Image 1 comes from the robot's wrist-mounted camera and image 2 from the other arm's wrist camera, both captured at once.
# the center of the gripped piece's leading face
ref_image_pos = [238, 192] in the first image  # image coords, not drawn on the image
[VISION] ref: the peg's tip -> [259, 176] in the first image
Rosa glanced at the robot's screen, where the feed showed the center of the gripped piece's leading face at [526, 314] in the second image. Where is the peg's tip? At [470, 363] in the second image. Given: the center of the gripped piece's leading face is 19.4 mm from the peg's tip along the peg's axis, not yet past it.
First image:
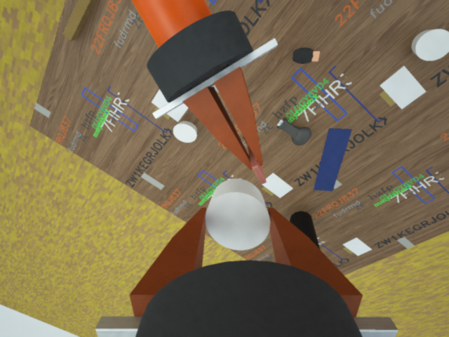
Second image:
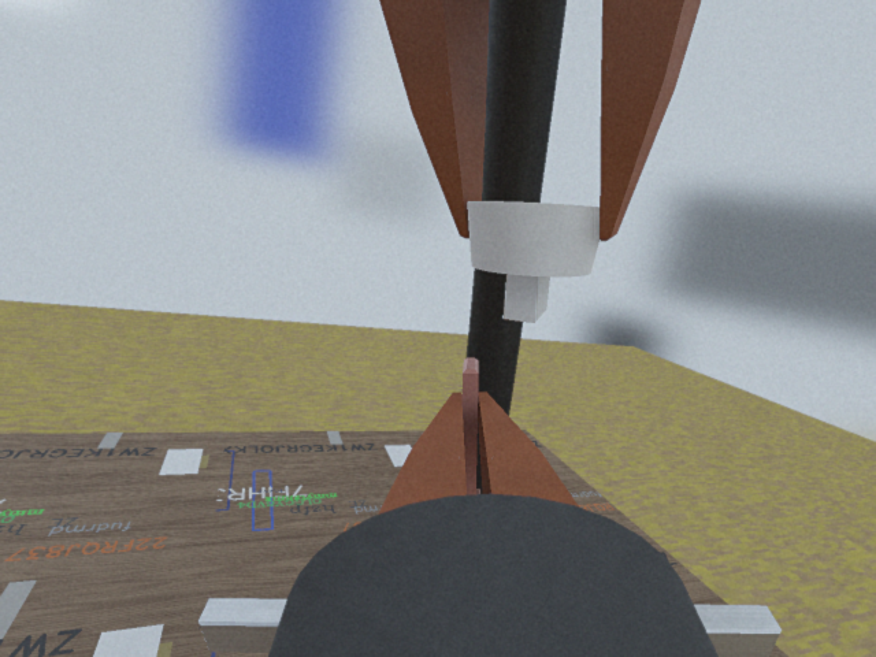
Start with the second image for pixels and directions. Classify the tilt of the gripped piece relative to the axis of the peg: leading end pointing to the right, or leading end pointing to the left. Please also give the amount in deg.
Left, 3°
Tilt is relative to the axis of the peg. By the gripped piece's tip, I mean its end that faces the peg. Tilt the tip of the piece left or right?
Right
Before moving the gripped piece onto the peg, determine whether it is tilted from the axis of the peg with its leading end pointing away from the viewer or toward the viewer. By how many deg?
Away, 5°
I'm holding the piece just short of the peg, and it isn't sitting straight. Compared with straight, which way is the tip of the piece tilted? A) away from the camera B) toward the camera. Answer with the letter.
A
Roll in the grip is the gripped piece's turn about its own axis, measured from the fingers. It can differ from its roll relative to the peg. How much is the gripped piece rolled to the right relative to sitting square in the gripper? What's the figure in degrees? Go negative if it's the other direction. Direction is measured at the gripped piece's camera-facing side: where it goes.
10
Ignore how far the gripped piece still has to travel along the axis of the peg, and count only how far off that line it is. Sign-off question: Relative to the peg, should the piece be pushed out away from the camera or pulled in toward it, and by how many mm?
Out away from the camera, 6.3 mm
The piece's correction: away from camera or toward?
Away from the camera.
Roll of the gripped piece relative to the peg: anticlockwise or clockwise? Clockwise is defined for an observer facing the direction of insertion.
Clockwise
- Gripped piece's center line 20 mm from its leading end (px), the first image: [237, 208]
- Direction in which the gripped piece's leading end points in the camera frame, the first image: [0.06, -0.51, 0.86]
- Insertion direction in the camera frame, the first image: [-0.02, -0.55, 0.83]
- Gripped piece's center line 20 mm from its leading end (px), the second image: [531, 256]
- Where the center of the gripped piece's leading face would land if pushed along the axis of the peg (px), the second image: [524, 368]
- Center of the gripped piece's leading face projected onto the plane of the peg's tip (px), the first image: [236, 178]
